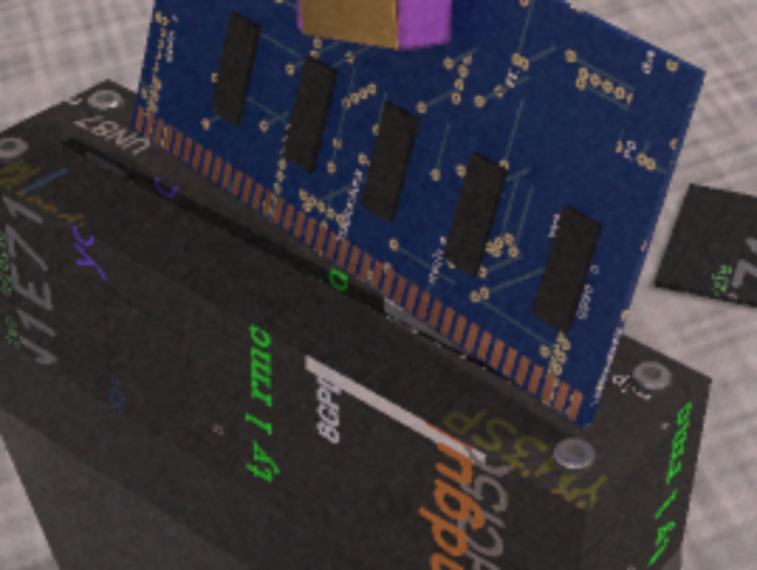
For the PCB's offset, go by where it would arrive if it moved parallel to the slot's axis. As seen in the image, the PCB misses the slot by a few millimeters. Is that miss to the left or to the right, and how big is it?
To the right, 7.0 mm
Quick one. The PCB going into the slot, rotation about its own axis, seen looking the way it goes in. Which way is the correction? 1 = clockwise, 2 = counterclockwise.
2
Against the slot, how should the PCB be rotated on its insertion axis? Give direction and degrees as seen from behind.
Anticlockwise 5°
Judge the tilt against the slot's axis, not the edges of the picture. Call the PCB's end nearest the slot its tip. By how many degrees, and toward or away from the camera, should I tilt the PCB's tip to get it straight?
9 degrees, away from the camera.
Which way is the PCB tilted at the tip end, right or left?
Left
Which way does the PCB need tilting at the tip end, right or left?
Right
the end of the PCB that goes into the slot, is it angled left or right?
left
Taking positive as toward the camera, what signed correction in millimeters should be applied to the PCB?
-6.7 mm
